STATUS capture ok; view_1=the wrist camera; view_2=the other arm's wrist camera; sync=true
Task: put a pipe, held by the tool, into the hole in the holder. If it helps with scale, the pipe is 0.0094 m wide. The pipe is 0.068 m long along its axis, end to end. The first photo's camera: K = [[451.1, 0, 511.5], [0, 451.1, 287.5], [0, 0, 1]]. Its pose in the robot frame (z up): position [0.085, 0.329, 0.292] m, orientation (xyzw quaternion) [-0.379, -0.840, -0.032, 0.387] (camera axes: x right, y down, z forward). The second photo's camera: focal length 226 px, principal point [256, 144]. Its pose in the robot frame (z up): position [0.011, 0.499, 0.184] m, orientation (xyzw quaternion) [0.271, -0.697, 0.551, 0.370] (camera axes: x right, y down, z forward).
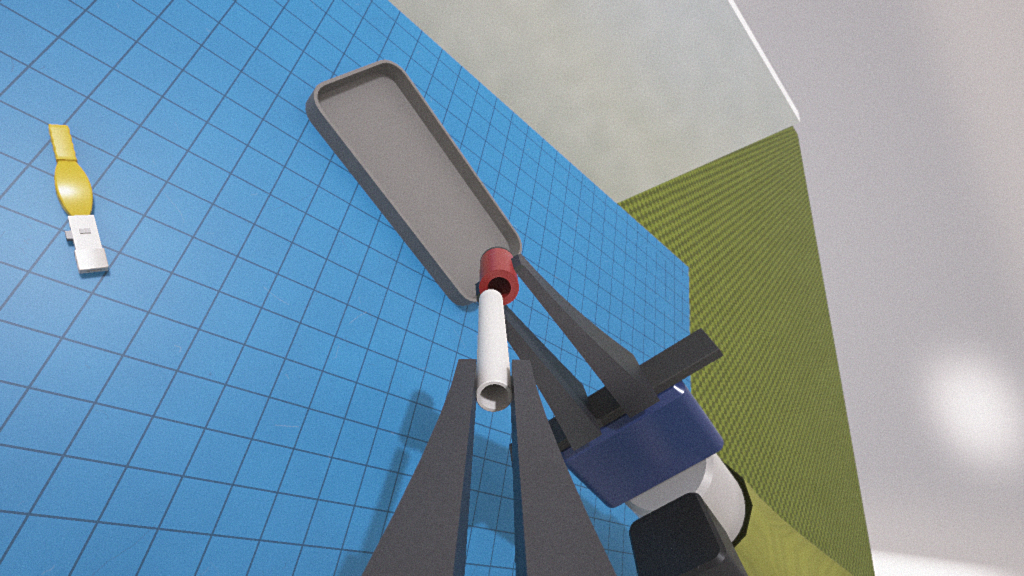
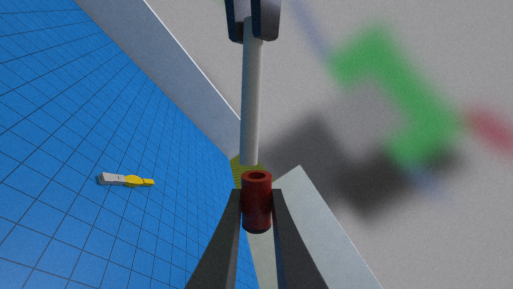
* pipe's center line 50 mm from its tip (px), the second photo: [252, 60]
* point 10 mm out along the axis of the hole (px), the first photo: [499, 298]
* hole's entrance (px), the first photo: [499, 288]
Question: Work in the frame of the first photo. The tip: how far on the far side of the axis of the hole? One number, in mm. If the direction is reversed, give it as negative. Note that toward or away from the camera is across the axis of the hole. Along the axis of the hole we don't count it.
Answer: 2
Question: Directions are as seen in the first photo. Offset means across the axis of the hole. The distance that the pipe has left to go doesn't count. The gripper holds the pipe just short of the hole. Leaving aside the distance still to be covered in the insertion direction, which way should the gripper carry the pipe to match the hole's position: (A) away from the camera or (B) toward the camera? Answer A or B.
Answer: B
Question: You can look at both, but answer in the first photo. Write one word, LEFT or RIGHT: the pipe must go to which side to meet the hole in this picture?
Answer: RIGHT
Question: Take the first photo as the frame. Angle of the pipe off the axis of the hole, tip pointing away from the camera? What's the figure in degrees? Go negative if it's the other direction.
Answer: 4
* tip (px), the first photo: [490, 300]
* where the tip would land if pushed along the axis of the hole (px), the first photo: [490, 293]
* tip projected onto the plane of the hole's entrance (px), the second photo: [248, 175]
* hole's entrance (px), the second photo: [256, 175]
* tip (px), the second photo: [248, 163]
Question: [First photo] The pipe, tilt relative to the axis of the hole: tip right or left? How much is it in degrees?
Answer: 0 degrees
